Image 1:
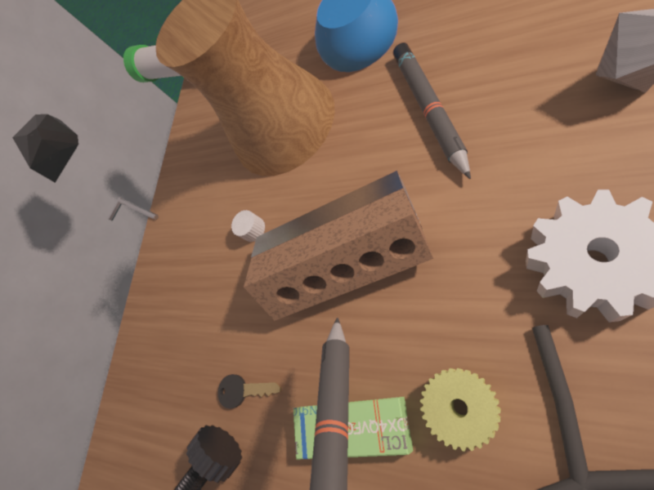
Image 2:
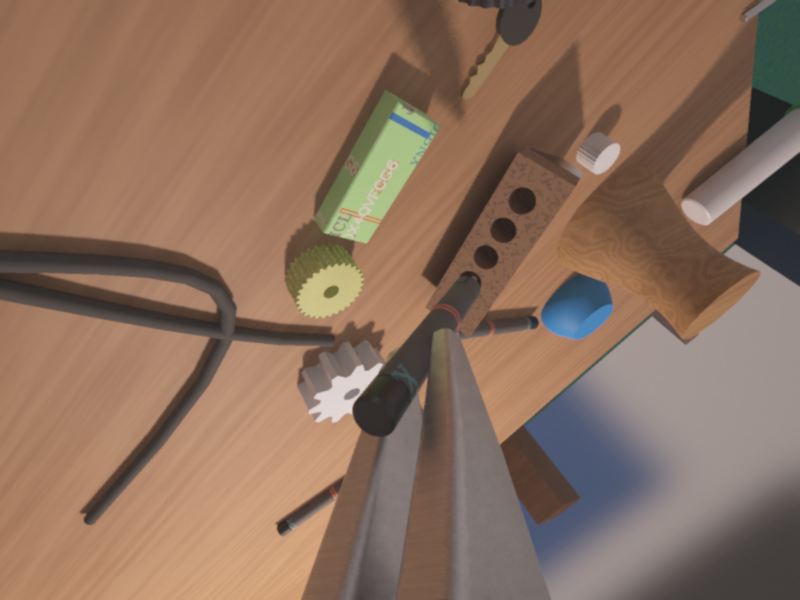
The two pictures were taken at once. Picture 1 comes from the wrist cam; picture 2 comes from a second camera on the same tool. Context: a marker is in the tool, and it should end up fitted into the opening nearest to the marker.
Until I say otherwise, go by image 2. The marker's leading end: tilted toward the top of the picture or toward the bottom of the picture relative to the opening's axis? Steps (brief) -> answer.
Leading end at (475, 277)
50 mm back along its center line: (444, 320)
If it were straight, that would be at (437, 323)
The difference has a component of 4.9 px toward the top of the picture
At about 2.58 px/mm, that's 4.9 / 2.58 = 1.9 mm
Its tail end leans asin(1.9 / 50) = 2° that way, so its leading end points toward the bottom of the picture
Final answer: down
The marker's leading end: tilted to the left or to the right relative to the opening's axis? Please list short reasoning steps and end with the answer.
Leading end at (475, 277)
50 mm back along its center line: (444, 320)
If it were straight, that would be at (437, 323)
The difference has a component of 6.8 px to the right
At about 2.77 px/mm, that's 6.8 / 2.77 = 2.5 mm
Its tail end leans asin(2.5 / 50) = 3° that way, so its leading end points to the left
Final answer: left
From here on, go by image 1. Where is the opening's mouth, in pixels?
(342, 273)
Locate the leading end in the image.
(337, 318)
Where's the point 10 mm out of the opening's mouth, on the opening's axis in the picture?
(342, 286)
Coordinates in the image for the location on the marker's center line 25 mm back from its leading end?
(334, 366)
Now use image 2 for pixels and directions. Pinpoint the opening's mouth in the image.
(485, 257)
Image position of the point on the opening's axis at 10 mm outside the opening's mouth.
(480, 263)
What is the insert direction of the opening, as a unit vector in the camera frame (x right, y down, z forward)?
[0.41, -0.37, 0.84]
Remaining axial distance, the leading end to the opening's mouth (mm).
32.5 mm
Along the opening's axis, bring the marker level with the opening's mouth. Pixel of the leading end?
(492, 256)
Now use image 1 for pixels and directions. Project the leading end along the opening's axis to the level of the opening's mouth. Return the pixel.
(335, 271)
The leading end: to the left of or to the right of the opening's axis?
left
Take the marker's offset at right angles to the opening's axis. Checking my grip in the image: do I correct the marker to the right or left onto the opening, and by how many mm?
Right, 3.2 mm
